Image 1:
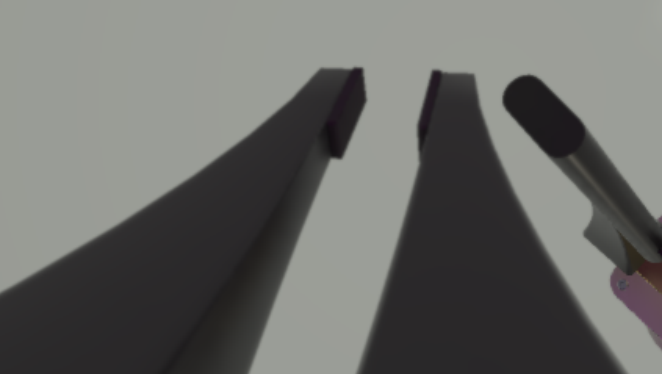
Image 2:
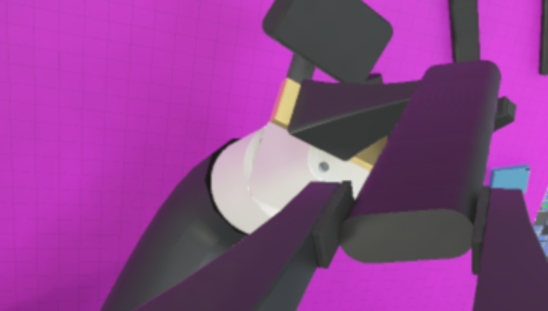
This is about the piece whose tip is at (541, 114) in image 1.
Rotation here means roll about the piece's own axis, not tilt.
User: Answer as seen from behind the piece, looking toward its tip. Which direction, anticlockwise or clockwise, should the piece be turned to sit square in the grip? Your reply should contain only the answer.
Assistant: clockwise

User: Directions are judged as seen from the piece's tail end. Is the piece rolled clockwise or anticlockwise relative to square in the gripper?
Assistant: anticlockwise

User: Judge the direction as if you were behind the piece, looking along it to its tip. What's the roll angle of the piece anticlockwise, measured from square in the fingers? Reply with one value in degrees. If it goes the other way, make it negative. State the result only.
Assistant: 7

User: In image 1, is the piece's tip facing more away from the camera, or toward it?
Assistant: toward

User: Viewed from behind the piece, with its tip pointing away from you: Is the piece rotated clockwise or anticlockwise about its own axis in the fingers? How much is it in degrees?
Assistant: 7 degrees anticlockwise
